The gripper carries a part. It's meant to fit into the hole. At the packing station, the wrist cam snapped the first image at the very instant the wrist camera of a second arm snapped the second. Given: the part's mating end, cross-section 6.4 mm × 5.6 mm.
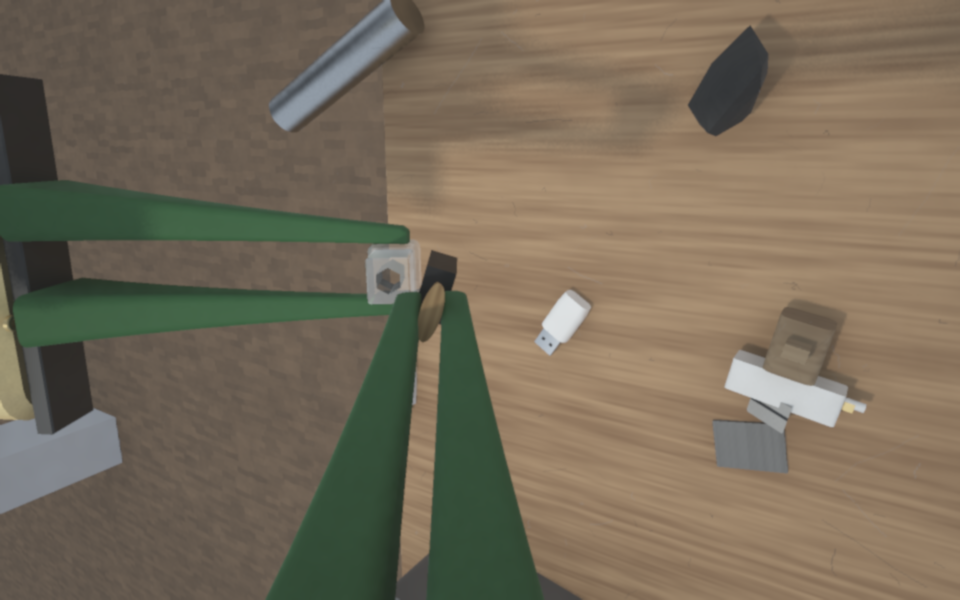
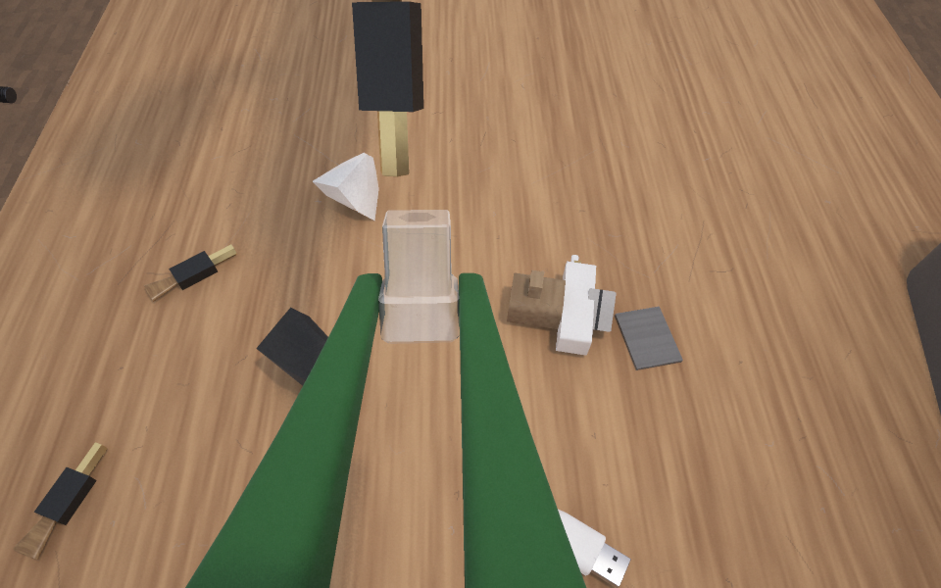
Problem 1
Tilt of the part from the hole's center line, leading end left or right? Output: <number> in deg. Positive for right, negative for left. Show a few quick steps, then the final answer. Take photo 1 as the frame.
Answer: Leading end at (439, 266)
30 mm back along its center line: (434, 292)
If it were straight, that would be at (434, 292)
The difference has a component of 0.0 px right
At about 4.69 px/mm, that's 0.0 / 4.69 = 0.0 mm
Its rear end leans asin(0.0 / 30) = 0° that way
Answer: 0

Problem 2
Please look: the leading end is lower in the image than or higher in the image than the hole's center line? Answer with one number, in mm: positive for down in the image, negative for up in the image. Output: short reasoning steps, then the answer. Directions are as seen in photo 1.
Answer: Leading end at (439, 266), hole at (388, 281)
Gap along the axis ≈ 5.5 mm
Pushed straight in, it lands at (440, 262)
Its miss has a component of 18.8 px up in the image
Scale that way ≈ 3.65 px/mm
Offset = 18.8 / 3.65 = 5.2 mm
Answer: -5.2

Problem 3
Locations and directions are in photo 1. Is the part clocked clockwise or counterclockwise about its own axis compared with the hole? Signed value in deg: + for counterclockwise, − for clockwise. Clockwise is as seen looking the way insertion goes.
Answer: -18
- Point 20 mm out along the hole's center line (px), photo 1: (378, 299)
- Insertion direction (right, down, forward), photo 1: [-0.03, -0.24, 0.97]
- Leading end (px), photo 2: (394, 173)
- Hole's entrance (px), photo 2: (417, 217)
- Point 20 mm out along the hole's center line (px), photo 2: (413, 109)
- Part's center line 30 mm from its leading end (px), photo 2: (387, 18)
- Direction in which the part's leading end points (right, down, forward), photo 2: [0.00, 0.92, 0.38]
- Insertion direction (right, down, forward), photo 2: [0.00, 0.92, 0.38]
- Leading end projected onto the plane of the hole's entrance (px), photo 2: (396, 199)

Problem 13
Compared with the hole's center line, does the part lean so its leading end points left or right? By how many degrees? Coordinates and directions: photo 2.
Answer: 0 degrees
